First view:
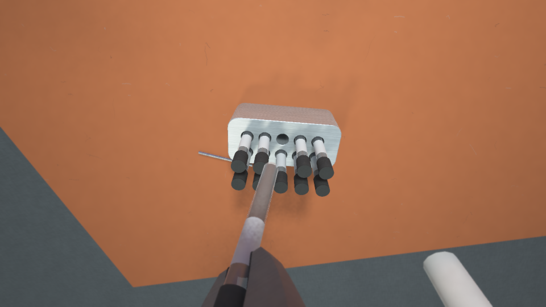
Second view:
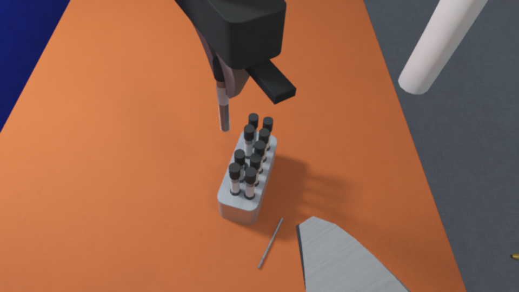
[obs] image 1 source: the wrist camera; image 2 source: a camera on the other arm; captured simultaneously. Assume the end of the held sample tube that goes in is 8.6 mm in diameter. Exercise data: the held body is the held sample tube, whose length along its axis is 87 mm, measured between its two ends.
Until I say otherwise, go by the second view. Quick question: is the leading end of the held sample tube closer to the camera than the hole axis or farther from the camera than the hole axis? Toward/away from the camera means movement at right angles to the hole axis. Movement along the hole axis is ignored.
closer

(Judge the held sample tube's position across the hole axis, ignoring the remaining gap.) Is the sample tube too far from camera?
No

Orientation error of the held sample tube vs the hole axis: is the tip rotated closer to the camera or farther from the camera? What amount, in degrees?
farther, 7°

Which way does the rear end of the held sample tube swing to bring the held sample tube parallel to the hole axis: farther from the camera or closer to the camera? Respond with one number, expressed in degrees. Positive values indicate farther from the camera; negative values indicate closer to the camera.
7
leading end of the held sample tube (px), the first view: (271, 167)
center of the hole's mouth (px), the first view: (282, 139)
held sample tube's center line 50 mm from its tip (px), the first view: (251, 237)
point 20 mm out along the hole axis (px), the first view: (282, 150)
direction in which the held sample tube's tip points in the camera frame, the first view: [0.15, -0.52, 0.84]
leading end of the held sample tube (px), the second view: (225, 128)
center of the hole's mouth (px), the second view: (244, 166)
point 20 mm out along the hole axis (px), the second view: (244, 156)
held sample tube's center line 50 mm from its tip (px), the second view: (223, 95)
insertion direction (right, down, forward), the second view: [-0.04, 0.55, 0.83]
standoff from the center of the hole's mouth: 0.0709 m
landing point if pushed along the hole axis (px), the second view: (228, 168)
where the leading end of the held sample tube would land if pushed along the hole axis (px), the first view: (274, 122)

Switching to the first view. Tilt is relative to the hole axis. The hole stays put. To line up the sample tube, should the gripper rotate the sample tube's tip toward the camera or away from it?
Rotate the tip 3° away from the camera.

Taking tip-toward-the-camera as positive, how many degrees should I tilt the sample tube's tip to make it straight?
-3 degrees
